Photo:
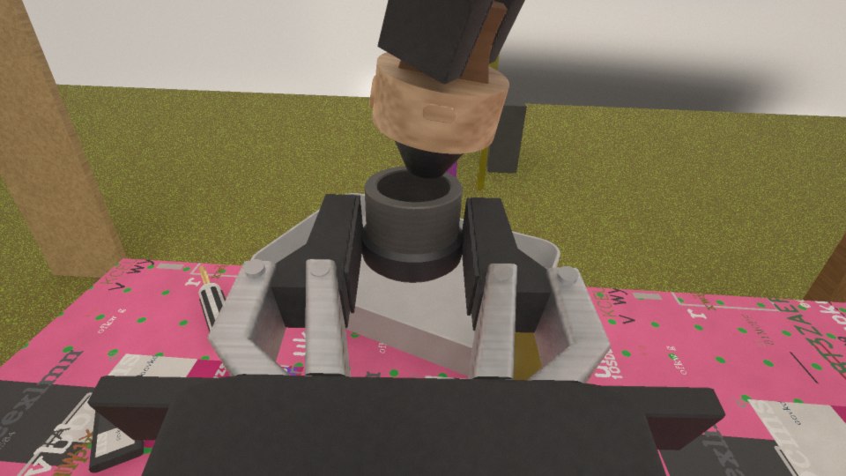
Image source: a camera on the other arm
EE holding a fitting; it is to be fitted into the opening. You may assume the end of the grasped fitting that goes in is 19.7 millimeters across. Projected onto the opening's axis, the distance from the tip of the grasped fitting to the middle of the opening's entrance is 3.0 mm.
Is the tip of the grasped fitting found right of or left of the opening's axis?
Right

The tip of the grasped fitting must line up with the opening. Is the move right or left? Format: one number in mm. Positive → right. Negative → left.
-3.1

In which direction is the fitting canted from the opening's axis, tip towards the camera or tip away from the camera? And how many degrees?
Away, 5.2 degrees

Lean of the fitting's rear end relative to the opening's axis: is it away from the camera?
No

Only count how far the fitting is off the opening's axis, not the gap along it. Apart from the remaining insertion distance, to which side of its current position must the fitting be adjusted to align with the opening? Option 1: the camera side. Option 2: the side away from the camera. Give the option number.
1

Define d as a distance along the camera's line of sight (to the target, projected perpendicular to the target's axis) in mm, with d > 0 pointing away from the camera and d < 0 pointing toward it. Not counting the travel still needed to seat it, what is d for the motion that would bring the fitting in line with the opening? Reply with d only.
-4.3

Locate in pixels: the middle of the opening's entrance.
(413, 184)

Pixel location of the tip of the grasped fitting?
(425, 168)

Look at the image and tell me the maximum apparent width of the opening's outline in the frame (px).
73 px

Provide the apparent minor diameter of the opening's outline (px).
31 px

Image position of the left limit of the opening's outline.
(377, 183)

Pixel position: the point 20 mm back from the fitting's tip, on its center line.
(438, 99)

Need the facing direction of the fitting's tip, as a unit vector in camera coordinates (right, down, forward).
[-0.15, 0.78, 0.60]

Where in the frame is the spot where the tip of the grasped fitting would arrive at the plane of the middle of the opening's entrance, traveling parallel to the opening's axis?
(424, 178)
